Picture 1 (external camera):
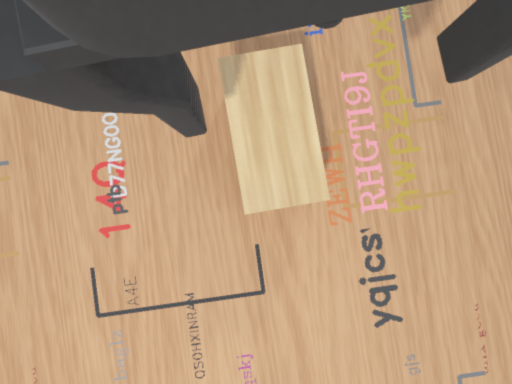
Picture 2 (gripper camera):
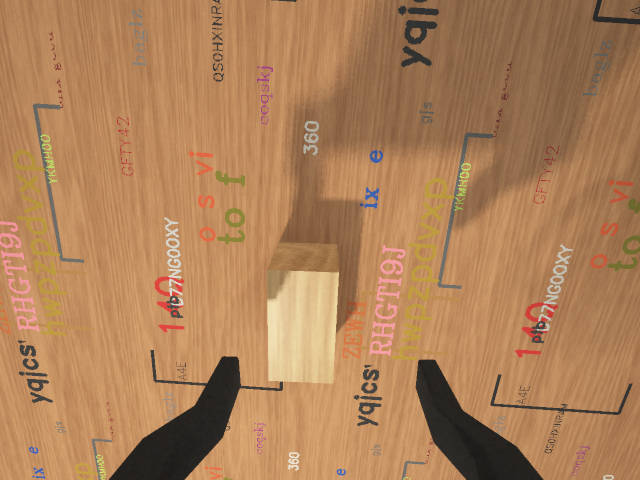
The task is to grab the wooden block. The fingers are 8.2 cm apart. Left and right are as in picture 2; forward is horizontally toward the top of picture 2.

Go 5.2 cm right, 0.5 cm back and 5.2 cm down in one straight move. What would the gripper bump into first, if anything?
The wooden block
